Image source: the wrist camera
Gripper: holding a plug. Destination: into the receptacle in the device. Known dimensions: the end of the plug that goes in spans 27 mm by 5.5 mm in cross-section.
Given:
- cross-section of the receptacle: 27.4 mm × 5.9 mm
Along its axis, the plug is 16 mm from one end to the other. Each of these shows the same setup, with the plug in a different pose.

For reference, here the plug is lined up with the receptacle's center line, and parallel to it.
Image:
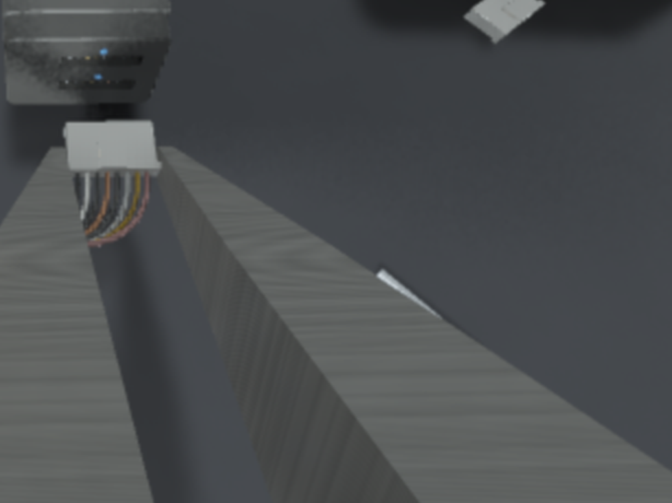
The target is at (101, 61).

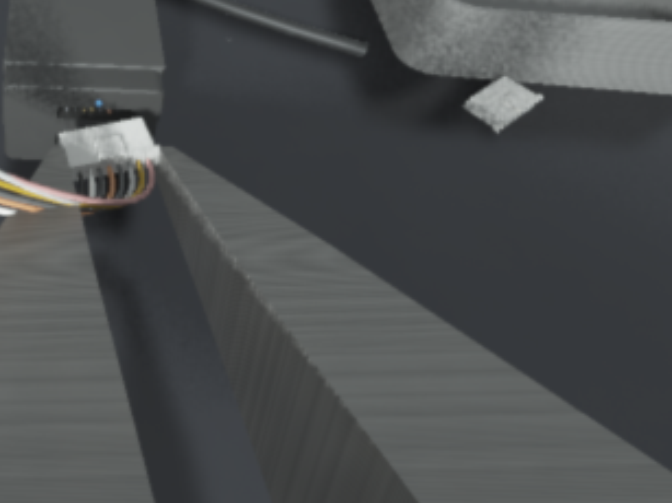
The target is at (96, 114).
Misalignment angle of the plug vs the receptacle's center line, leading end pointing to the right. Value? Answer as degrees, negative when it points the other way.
-12
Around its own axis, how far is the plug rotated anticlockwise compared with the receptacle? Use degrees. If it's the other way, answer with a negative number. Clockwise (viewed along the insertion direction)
7
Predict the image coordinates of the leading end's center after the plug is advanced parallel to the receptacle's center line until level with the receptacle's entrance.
(99, 102)
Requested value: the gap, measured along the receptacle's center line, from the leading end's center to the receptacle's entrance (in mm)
13.0

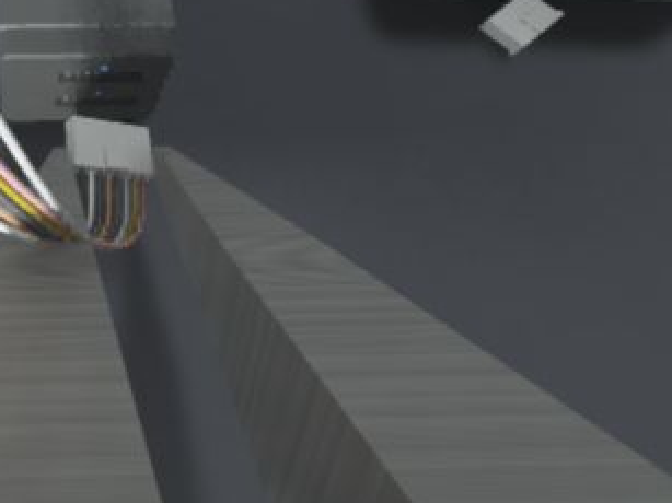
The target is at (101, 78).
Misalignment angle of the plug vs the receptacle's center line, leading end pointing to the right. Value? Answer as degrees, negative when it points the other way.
-1
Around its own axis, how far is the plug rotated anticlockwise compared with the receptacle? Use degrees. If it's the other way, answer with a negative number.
-22
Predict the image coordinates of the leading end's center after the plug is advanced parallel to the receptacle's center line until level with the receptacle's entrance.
(103, 87)
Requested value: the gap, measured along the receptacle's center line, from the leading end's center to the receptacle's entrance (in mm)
14.2

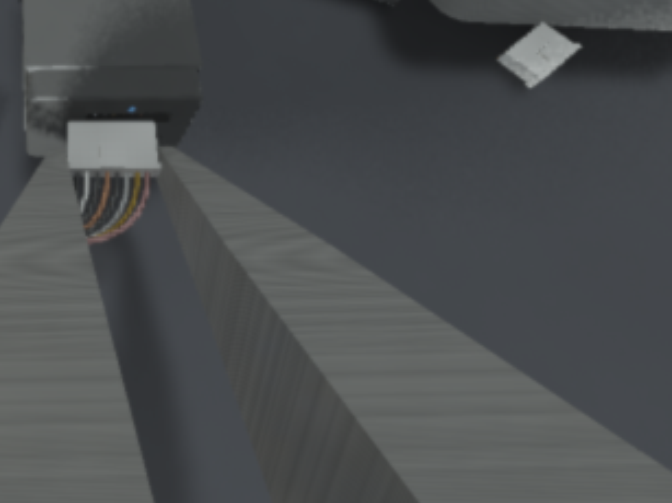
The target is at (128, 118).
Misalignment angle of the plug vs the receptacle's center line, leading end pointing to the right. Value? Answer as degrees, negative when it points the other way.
3
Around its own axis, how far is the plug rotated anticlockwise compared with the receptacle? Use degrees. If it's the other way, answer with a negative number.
4
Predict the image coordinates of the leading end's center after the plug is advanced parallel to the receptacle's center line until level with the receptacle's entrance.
(109, 117)
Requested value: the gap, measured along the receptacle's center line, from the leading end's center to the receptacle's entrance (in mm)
3.1

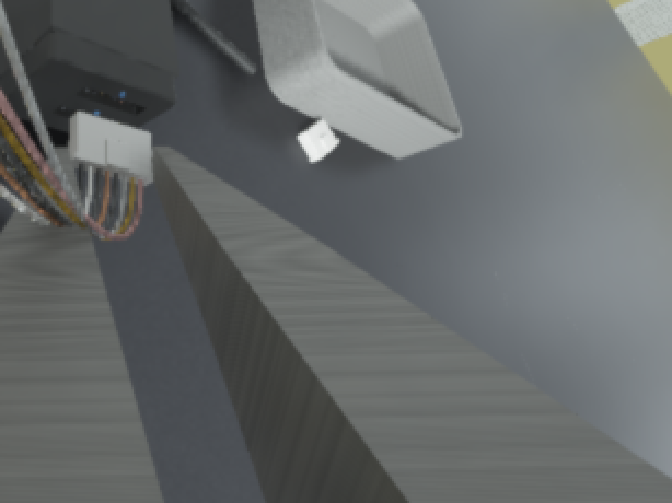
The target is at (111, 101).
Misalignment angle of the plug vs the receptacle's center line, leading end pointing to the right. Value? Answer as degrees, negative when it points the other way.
3
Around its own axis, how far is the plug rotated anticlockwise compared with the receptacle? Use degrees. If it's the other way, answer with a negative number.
6
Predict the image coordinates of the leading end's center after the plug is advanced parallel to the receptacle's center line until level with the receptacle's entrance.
(108, 80)
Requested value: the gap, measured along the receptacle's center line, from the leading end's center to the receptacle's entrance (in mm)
16.8

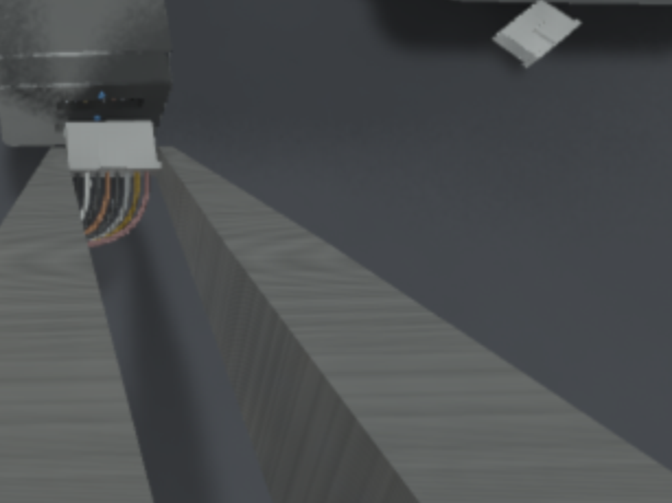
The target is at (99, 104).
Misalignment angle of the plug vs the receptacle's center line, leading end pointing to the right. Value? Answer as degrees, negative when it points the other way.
0
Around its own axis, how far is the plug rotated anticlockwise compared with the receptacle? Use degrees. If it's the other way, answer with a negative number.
-2
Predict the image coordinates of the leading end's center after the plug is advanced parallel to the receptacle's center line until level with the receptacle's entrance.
(106, 108)
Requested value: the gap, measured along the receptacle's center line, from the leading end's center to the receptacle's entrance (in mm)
6.4

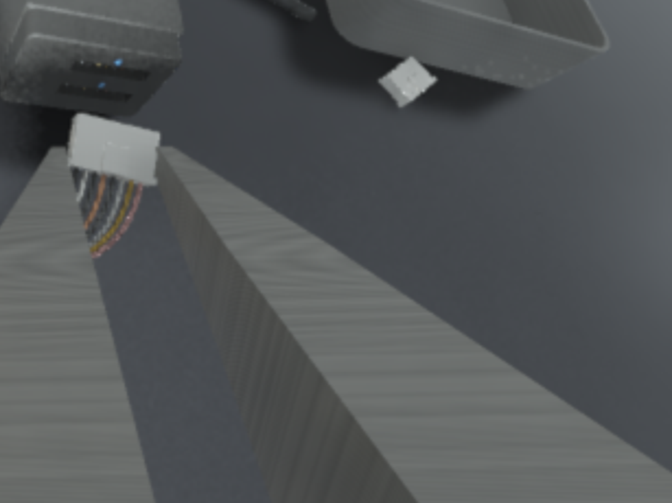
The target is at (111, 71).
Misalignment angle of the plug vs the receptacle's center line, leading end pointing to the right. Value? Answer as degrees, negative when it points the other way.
15
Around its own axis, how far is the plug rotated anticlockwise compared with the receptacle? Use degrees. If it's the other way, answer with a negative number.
2
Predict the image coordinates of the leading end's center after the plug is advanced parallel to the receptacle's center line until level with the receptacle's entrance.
(111, 64)
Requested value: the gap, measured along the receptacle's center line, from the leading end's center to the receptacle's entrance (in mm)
22.7

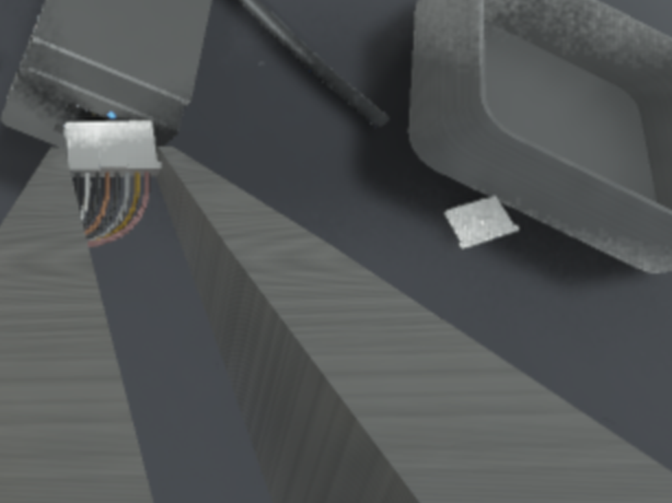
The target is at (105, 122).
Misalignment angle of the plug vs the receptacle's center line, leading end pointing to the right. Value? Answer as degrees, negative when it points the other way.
-18
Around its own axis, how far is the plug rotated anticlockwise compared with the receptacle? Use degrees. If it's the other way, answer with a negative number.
14
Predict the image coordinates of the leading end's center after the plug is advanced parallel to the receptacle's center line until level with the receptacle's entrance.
(110, 114)
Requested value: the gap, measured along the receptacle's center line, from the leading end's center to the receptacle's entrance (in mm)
4.4
